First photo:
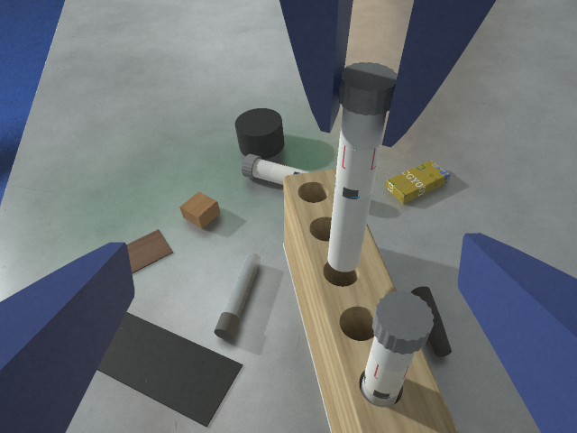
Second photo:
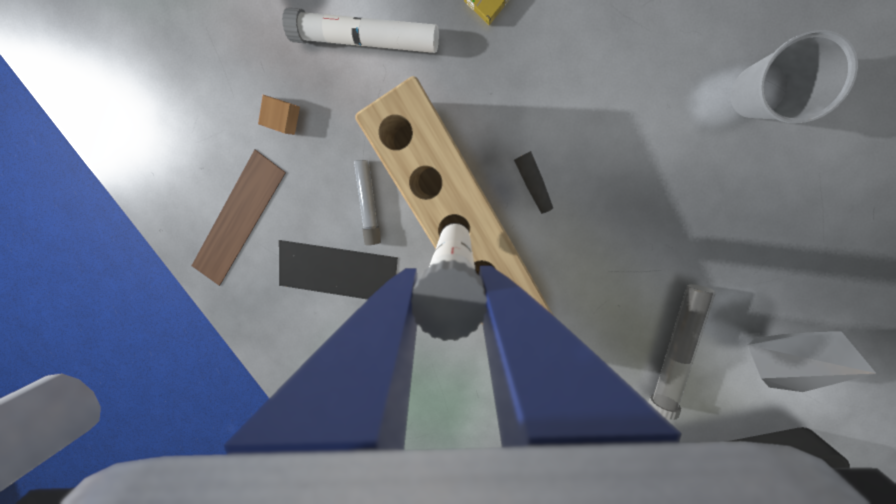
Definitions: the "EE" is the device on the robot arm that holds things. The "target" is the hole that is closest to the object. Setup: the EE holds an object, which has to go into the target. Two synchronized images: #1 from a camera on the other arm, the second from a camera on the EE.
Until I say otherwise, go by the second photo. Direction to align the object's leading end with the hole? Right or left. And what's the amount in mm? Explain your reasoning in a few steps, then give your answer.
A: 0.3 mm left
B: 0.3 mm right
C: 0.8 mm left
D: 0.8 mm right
Leading end at (455,238), hole at (454,230)
Gap along the axis ≈ 11.8 mm
Pushed straight in, it lands at (455,234)
Its miss has a component of 1.4 px right
Scale that way ≈ 1.85 px/mm
Offset = 1.4 / 1.85 = 0.8 mm
So: C

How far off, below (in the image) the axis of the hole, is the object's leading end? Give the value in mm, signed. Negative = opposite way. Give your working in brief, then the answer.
Leading end at (455,238), hole at (454,230)
Gap along the axis ≈ 11.8 mm
Pushed straight in, it lands at (455,234)
Its miss has a component of 4.2 px down in the image
Scale that way ≈ 1.83 px/mm
Offset = 4.2 / 1.83 = 2.3 mm
So: +2.3

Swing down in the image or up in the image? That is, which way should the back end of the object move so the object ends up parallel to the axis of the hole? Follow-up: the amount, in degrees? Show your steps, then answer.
Leading end at (455,238)
50 mm back along its center line: (453,261)
If it were straight, that would be at (453,261)
The difference has a component of 0.0 px down in the image
At about 2.65 px/mm, that's 0.0 / 2.65 = 0.0 mm
Its back end leans asin(0.0 / 50) = 0° that way
So: 0°
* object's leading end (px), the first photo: (343,260)
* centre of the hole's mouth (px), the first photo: (341,271)
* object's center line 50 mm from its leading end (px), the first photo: (354,180)
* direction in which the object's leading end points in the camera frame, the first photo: [-0.01, 0.70, 0.72]
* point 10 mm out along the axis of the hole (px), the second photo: (453,233)
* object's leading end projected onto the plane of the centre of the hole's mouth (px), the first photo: (341,275)

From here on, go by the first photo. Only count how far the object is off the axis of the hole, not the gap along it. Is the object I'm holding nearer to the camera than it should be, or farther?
It's nearer than it should be.
